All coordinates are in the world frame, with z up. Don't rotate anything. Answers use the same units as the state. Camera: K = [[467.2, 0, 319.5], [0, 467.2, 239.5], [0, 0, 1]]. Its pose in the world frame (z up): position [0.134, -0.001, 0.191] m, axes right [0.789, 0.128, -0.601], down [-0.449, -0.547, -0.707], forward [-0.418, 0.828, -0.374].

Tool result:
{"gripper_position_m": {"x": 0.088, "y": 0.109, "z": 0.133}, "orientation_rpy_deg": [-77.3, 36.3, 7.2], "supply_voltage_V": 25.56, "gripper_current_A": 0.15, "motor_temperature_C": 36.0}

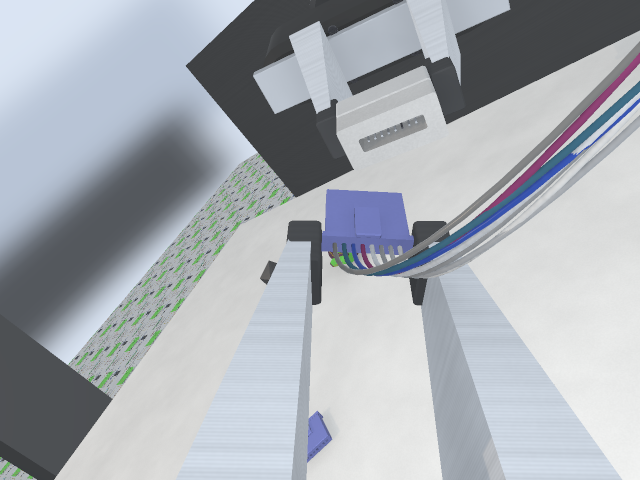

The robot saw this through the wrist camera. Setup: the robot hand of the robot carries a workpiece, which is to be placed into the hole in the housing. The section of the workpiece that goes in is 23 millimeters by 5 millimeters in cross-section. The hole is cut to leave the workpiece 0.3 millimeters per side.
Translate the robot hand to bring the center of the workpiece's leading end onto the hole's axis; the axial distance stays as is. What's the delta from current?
{"x": 0.012, "y": 0.001, "z": -0.003}
